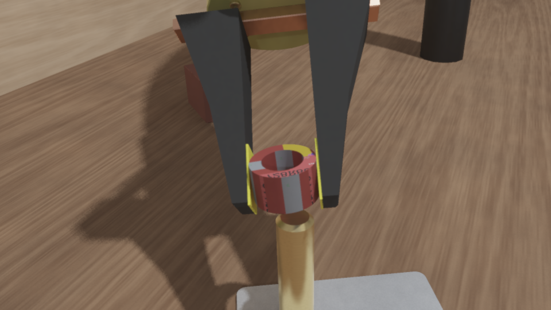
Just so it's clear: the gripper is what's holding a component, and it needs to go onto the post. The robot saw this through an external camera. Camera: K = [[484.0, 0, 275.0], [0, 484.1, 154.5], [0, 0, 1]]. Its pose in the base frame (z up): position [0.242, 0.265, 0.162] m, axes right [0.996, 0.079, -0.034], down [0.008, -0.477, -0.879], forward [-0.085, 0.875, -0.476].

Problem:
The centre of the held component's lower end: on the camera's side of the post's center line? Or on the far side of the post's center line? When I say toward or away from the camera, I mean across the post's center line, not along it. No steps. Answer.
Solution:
Far side
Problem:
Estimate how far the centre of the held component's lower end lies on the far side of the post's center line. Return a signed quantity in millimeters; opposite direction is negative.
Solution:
+3.8
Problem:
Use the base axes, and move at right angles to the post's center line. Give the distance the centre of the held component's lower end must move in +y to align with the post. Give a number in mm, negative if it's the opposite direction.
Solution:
-3.6
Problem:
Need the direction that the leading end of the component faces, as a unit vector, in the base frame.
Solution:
[0.09, 0.00, -1.00]
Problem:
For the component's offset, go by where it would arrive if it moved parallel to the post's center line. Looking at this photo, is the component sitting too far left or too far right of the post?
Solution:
It's sitting too far left.
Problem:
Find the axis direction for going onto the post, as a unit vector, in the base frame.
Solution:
[0.00, 0.00, -1.00]
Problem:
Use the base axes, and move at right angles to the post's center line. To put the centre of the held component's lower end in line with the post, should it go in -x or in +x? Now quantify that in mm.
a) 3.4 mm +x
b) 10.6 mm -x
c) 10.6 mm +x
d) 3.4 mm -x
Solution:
a
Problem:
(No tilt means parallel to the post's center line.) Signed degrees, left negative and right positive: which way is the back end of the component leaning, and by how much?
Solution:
-5°
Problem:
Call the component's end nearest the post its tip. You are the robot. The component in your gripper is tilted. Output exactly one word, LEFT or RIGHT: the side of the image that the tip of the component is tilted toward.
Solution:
RIGHT
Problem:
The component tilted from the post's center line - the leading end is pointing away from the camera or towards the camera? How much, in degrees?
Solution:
Towards, 1 degree
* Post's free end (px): (294, 216)
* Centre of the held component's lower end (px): (286, 195)
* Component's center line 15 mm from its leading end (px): (282, 164)
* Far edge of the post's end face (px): (294, 208)
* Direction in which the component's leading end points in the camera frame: [0.12, 0.88, 0.46]
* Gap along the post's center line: 8.2 mm
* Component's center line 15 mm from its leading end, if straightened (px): (286, 164)
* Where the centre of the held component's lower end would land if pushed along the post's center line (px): (287, 211)
